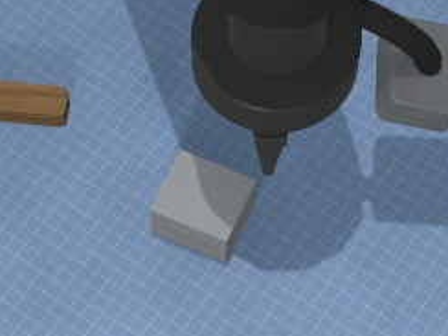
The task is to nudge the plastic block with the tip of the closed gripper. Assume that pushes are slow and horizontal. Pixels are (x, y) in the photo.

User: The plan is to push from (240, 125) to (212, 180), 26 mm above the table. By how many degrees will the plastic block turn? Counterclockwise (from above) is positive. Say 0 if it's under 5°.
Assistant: 0
